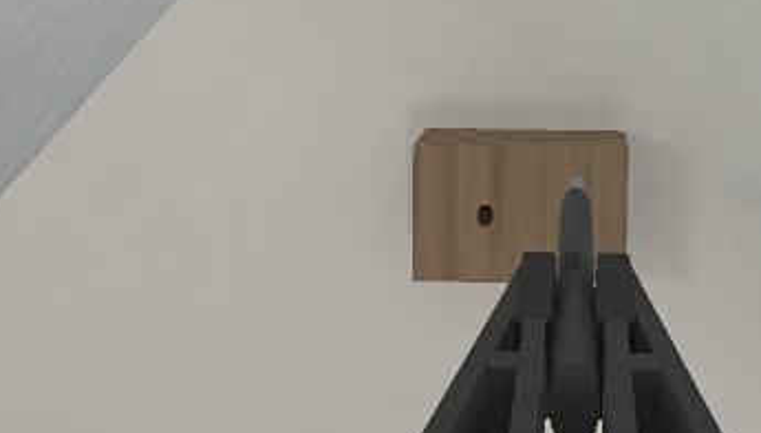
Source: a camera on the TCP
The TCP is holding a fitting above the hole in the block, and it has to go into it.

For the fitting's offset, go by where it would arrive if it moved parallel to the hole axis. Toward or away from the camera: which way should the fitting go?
Away from the camera
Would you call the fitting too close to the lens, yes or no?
Yes
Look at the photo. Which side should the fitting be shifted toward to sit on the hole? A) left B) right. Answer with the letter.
A
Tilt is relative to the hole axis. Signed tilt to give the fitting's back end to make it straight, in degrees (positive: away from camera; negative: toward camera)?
-2°
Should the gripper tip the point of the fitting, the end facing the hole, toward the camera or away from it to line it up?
Away from it
